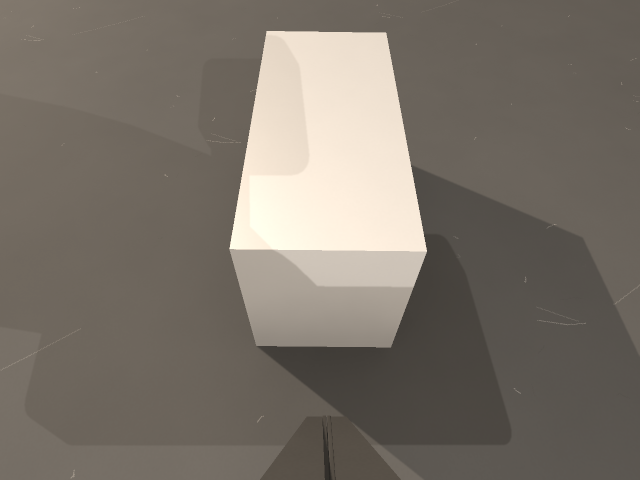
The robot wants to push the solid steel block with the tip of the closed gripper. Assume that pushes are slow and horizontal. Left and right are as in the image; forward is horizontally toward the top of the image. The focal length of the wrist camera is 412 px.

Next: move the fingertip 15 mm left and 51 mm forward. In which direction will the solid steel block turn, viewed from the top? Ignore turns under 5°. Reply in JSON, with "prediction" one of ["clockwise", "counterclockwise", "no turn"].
{"prediction": "clockwise"}

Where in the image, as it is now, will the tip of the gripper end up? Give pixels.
[285, 276]

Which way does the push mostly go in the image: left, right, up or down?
up

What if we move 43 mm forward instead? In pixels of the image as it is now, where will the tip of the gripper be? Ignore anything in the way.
[325, 295]

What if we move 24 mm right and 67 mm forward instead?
[385, 241]

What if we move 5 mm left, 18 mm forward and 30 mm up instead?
[310, 320]
